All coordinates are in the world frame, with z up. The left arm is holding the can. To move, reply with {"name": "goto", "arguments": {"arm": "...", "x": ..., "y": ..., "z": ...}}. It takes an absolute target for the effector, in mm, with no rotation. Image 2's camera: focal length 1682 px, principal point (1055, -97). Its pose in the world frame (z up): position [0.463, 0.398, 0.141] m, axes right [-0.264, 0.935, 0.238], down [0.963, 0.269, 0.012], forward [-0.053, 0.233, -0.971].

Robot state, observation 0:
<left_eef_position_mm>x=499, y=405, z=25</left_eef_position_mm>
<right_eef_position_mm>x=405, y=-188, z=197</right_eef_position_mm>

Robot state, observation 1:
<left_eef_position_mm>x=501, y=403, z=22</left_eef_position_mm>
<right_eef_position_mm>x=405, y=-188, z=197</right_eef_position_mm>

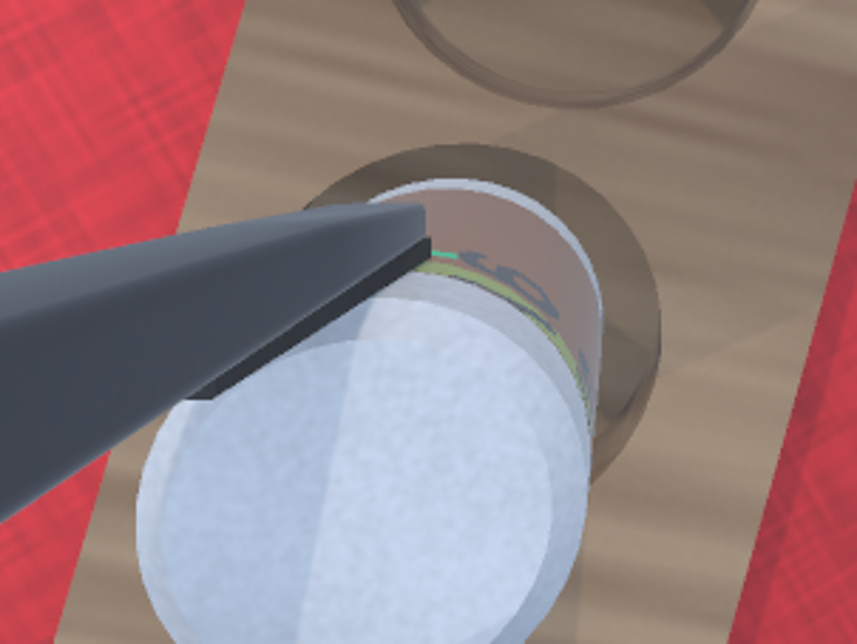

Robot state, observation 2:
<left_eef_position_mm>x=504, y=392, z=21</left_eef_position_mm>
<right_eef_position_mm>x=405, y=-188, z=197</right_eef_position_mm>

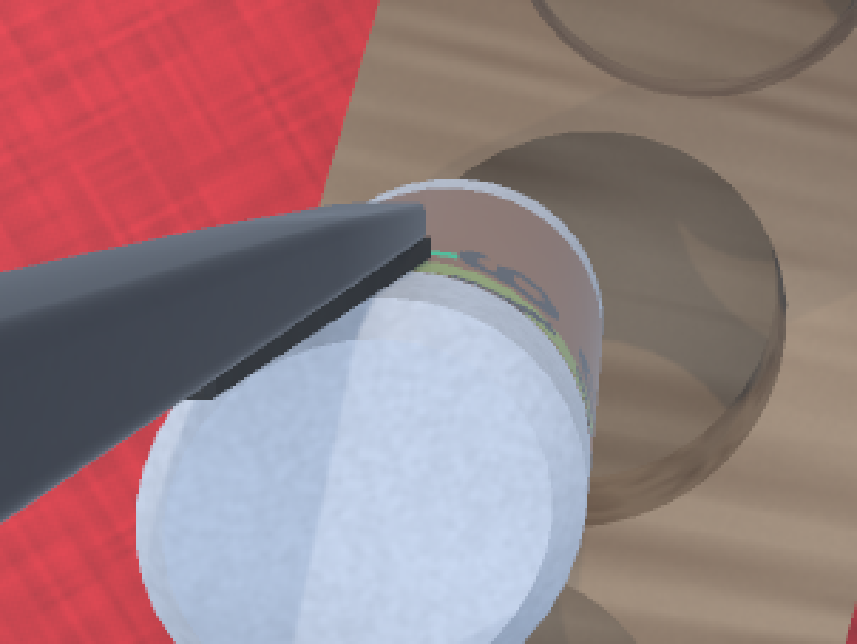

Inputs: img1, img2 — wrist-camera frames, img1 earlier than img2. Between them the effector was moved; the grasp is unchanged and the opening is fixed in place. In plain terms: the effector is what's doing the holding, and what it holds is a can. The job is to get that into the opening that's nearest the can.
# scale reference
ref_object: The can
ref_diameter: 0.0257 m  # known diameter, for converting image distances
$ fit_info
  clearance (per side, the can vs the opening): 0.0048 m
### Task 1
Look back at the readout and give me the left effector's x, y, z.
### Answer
x=504, y=392, z=21
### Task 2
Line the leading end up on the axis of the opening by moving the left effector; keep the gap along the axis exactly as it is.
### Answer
{"name": "goto", "arguments": {"arm": "left", "x": 502, "y": 403, "z": 21}}
